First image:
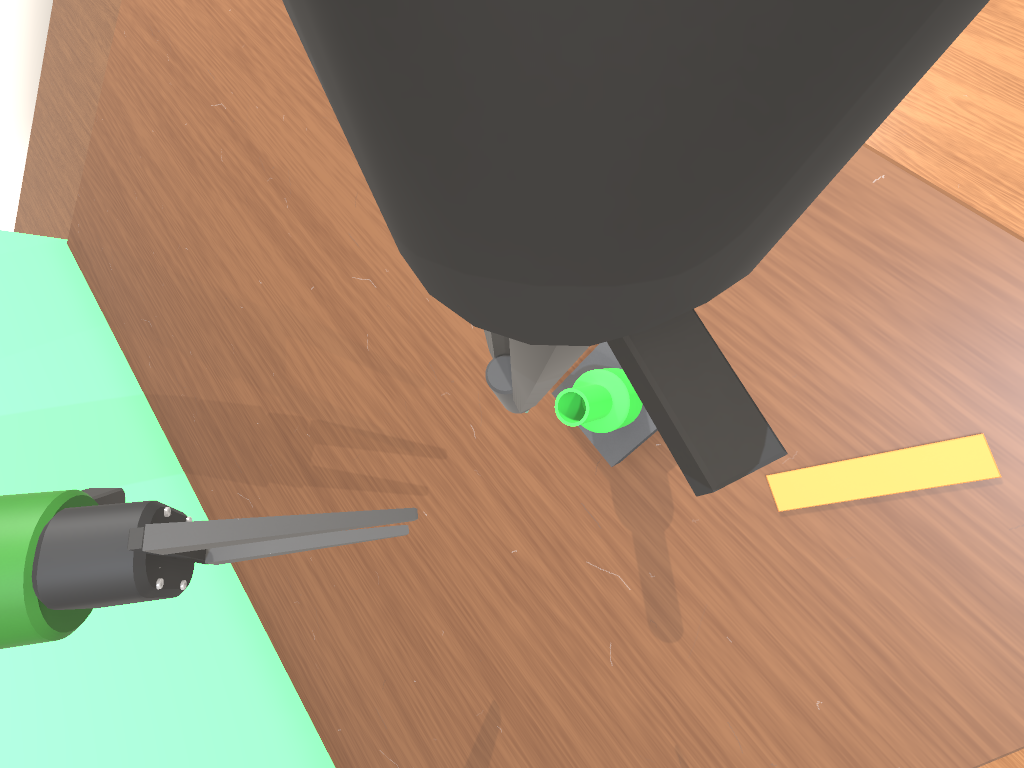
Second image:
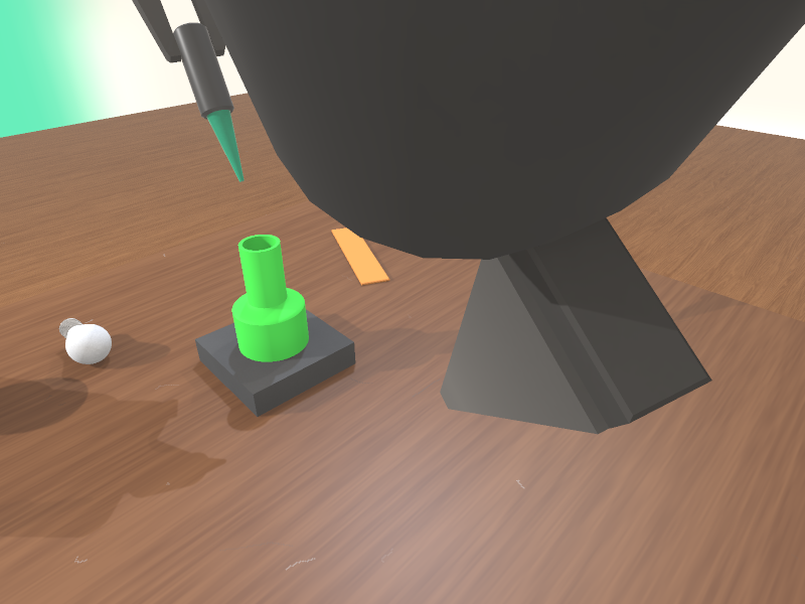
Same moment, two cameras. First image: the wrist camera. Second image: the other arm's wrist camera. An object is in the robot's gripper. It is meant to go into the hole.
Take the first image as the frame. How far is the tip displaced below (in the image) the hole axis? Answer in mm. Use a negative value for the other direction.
-3.1
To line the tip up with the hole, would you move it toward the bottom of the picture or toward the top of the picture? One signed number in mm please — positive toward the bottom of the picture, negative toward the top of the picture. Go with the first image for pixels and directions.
3.1
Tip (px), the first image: [526, 410]
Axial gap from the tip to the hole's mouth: 34.4 mm
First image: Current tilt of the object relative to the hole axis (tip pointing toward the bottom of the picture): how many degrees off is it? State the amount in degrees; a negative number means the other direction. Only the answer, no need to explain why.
12
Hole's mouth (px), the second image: [259, 243]
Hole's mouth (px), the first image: [571, 407]
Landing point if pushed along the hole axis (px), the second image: [252, 249]
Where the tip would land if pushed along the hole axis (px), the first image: [559, 404]
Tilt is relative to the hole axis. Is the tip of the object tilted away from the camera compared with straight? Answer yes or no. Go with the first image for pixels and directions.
yes
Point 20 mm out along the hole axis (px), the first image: [553, 411]
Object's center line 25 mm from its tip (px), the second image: [223, 127]
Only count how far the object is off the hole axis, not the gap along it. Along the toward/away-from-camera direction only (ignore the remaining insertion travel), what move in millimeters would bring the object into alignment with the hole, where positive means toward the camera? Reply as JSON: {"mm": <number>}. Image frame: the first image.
{"mm": 6.6}
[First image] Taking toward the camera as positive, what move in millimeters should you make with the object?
6.6 mm
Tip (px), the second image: [242, 181]
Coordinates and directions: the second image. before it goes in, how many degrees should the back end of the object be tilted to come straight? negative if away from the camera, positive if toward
+29°
